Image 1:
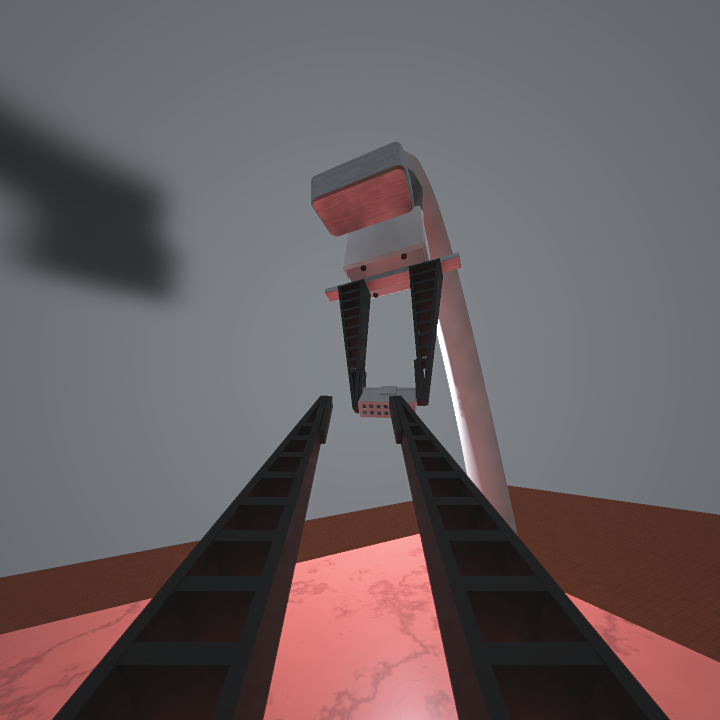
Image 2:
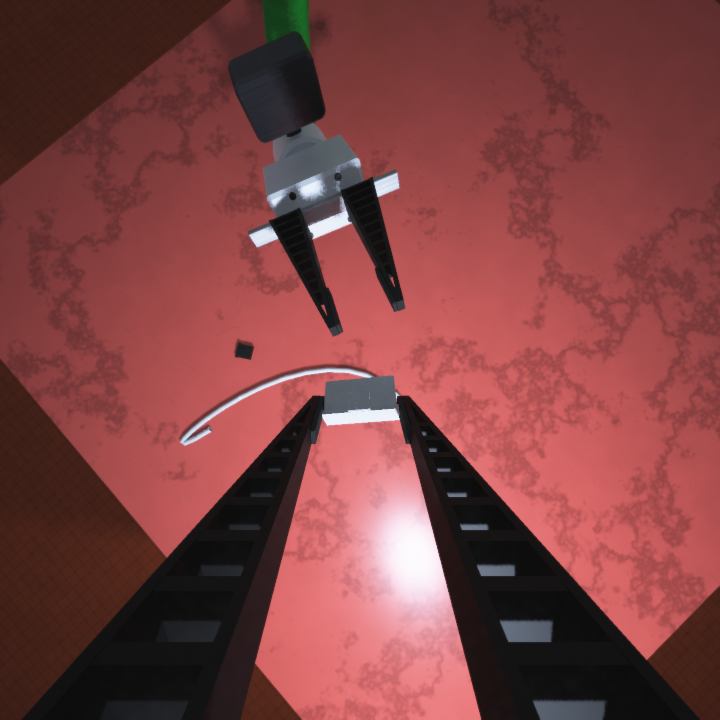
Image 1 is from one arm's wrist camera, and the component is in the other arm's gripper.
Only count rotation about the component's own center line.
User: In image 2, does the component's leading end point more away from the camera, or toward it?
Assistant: Away
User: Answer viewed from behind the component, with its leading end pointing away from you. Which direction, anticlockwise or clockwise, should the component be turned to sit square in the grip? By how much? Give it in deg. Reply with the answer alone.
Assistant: 9° clockwise
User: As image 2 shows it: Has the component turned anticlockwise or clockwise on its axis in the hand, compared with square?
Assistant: Anticlockwise
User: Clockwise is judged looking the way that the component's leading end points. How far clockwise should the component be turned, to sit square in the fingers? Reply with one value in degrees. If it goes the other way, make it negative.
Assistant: 9
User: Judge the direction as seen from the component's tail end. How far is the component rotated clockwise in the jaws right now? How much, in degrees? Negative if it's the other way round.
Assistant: -9
